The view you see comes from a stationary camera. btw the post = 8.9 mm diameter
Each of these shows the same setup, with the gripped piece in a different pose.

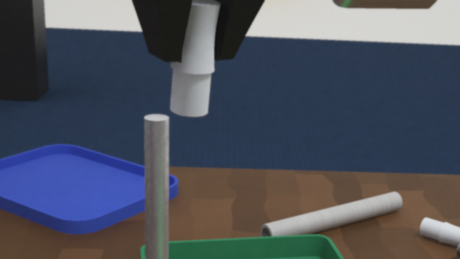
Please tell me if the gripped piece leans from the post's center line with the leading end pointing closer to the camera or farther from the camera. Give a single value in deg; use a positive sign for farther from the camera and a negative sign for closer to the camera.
2
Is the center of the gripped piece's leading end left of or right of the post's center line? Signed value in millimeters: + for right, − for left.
12
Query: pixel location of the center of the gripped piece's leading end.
(188, 111)
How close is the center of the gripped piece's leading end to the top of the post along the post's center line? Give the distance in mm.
1 mm

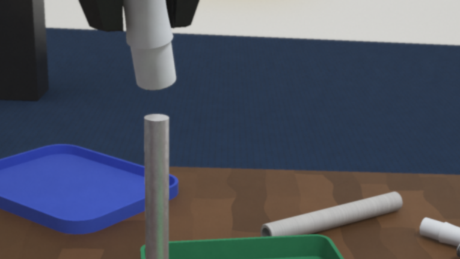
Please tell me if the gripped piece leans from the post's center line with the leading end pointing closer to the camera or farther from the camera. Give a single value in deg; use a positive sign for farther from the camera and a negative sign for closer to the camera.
15
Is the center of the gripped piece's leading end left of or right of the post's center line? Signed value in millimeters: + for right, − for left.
0
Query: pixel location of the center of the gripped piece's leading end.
(156, 80)
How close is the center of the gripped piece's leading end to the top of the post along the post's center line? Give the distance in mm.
14 mm

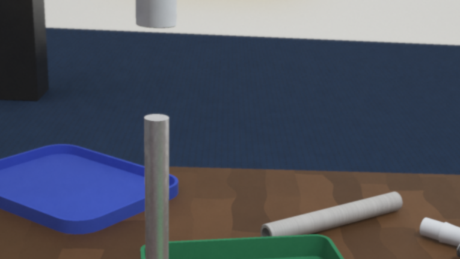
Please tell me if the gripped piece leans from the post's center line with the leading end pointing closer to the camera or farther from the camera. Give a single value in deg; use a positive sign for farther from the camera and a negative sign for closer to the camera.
0
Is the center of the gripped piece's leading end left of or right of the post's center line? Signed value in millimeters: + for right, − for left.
0
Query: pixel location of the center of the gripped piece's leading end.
(156, 24)
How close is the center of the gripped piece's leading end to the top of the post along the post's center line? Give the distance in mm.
33 mm

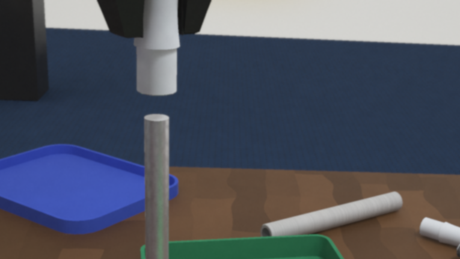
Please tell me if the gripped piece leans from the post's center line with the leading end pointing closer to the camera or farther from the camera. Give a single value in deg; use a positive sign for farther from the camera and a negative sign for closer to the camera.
0
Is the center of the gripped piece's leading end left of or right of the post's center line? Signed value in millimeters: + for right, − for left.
0
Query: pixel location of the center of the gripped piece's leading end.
(156, 90)
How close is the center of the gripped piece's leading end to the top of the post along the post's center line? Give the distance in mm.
10 mm

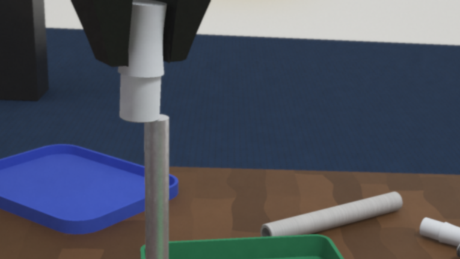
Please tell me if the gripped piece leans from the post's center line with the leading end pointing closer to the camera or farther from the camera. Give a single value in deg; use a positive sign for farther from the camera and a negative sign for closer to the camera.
-1
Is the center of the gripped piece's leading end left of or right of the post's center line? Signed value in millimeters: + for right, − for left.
-6
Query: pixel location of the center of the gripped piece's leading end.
(139, 117)
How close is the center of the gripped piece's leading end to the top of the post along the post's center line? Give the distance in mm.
0 mm

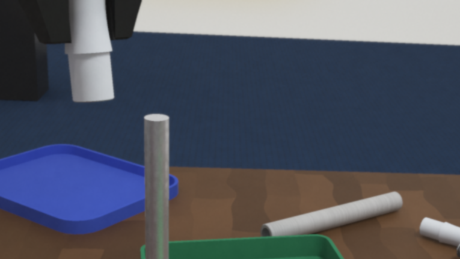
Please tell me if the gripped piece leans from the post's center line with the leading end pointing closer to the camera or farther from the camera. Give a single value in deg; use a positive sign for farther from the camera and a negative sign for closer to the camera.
-9
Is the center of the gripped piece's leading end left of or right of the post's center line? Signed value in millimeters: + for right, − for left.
-22
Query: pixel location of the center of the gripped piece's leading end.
(93, 99)
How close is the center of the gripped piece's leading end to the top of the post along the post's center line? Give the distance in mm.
7 mm
